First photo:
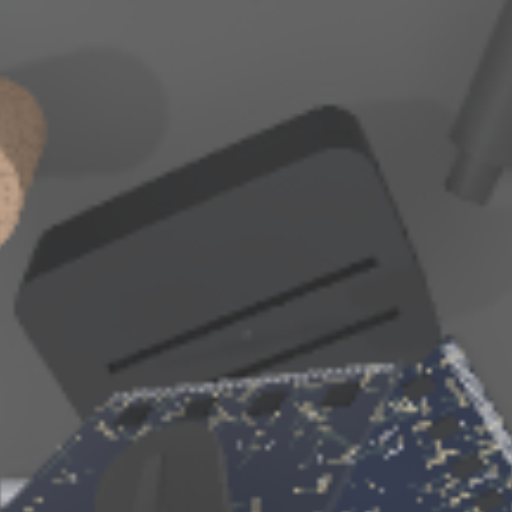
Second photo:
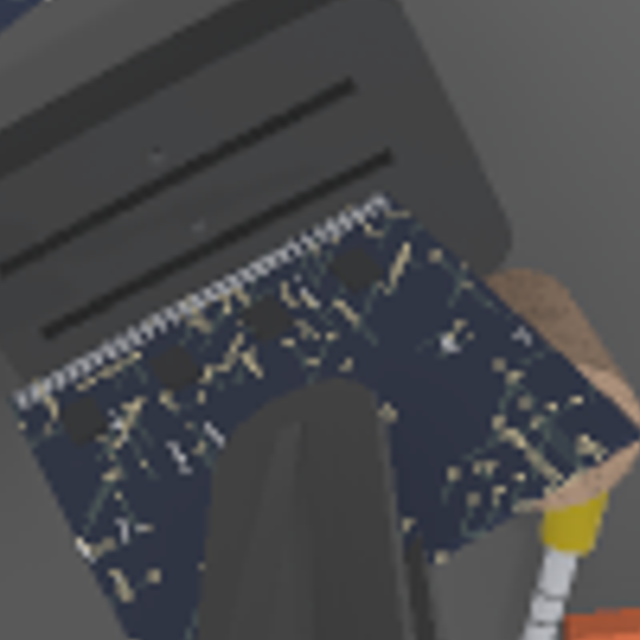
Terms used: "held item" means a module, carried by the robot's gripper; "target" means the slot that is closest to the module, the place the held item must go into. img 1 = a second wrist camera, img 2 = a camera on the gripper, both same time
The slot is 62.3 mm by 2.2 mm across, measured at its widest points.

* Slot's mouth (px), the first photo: (238, 317)
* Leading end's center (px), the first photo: (250, 381)
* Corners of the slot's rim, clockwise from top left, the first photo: (107, 366), (372, 257), (376, 266), (112, 374)
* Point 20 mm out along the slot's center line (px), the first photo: (237, 367)
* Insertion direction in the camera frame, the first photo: [0.04, -0.60, 0.80]
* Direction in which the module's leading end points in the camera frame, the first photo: [0.38, -0.50, 0.78]
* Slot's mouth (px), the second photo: (212, 247)
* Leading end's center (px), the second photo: (198, 296)
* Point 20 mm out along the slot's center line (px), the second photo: (216, 305)
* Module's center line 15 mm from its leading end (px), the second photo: (239, 348)
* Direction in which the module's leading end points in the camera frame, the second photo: [-0.44, -0.55, 0.71]
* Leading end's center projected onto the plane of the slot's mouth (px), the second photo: (195, 234)
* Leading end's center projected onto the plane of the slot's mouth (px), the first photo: (249, 327)

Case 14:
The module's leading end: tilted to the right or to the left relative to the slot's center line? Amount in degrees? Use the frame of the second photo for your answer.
20 degrees left

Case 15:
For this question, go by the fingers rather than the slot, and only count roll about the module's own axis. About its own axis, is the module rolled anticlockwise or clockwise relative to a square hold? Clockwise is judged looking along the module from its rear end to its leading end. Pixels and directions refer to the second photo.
Clockwise

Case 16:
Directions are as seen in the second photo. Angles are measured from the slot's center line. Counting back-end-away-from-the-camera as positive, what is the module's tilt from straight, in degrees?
5 degrees

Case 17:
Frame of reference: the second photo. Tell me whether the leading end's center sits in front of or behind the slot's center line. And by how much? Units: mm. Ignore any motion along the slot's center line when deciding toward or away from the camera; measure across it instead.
2.4 mm in front

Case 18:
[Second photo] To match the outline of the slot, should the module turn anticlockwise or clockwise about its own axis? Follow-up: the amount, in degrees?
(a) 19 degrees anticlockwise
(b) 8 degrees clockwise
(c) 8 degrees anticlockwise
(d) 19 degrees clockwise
c

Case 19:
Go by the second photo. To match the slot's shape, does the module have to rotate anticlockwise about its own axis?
Yes

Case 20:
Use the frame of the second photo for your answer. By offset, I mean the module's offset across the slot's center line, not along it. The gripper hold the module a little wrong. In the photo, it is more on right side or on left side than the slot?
Left side

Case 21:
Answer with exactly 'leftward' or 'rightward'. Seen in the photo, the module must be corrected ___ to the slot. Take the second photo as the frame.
rightward
